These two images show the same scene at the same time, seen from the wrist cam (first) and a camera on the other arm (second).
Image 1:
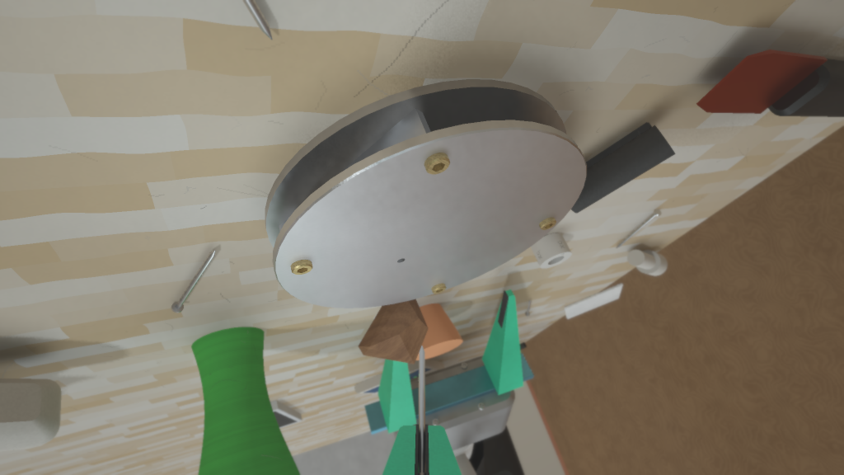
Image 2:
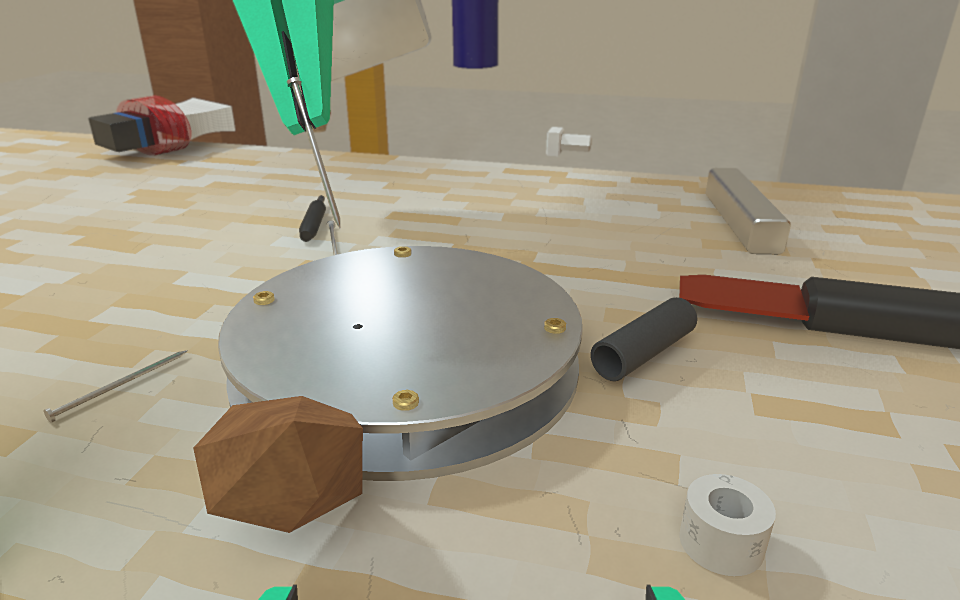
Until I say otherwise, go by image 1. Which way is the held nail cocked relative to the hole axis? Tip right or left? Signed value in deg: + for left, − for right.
-14
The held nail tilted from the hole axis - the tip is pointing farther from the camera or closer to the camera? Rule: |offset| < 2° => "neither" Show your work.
If it were straight, the held nail would be seen about 78° from end-on
It's seen about 48° from end-on
Its back end leans 78 - 48 = 30° closer to the camera, so its tip points farther from the camera
Answer: Farther
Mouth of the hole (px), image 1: [401, 260]
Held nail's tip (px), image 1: [422, 345]
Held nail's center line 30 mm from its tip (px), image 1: [422, 436]
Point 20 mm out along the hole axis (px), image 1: [419, 314]
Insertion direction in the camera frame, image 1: [-0.31, -0.85, 0.43]
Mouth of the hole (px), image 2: [357, 326]
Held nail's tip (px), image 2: [340, 228]
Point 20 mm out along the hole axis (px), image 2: [352, 262]
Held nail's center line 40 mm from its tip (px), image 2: [295, 85]
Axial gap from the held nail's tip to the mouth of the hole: 29.7 mm
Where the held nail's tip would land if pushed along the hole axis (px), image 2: [349, 327]
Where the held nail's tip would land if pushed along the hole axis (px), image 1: [394, 262]
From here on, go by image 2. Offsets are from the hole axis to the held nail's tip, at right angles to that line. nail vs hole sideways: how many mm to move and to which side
2.3 mm, right
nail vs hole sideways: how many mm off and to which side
2.3 mm, left
